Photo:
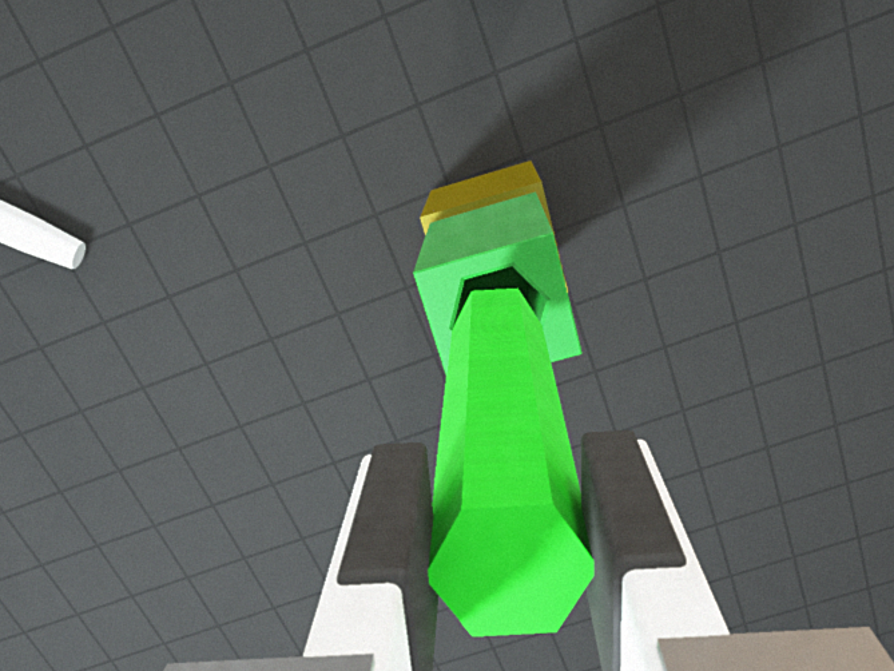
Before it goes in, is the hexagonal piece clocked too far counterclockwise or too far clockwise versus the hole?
clockwise
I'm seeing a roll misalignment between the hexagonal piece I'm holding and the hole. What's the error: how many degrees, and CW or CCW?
12° CW
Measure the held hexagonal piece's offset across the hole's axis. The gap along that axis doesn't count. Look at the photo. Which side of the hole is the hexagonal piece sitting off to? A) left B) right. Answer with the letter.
A
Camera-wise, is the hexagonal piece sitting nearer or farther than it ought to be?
nearer
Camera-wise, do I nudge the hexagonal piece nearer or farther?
farther
